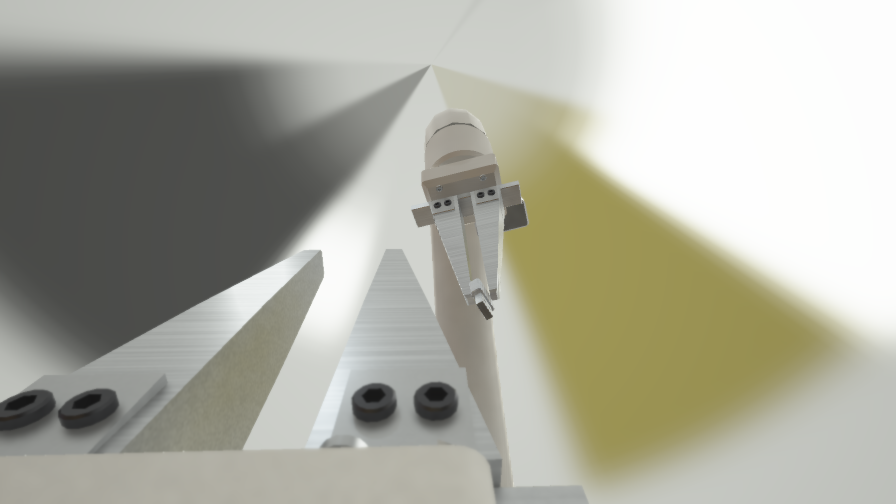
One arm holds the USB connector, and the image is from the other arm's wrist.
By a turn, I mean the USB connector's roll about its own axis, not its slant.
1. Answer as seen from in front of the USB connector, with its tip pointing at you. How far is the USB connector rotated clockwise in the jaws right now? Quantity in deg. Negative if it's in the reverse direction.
-18

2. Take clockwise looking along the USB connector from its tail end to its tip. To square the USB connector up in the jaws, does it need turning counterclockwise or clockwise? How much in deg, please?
counterclockwise, 18°

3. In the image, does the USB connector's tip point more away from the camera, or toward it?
toward

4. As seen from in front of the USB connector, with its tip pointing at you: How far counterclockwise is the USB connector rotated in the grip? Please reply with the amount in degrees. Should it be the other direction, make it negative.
18
